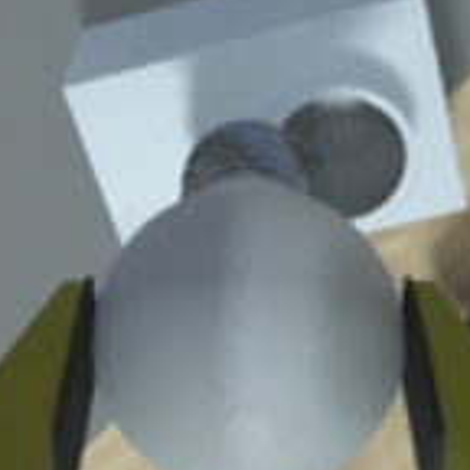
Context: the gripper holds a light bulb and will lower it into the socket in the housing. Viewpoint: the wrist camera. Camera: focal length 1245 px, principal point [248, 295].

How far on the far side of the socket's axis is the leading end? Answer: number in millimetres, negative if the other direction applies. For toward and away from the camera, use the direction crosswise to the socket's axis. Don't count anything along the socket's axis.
0.4
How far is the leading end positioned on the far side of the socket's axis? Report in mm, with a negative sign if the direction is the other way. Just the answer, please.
0.4
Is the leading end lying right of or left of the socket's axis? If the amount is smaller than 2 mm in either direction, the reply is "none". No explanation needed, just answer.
left
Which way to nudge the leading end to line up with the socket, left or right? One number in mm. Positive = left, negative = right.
-17.1
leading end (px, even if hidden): [248, 178]
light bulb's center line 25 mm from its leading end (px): [248, 242]
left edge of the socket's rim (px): [268, 166]
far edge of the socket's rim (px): [340, 222]
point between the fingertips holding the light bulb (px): [248, 318]
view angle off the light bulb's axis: 26°
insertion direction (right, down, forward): [0.00, -0.52, 0.85]
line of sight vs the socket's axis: 26°
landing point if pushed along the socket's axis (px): [248, 169]
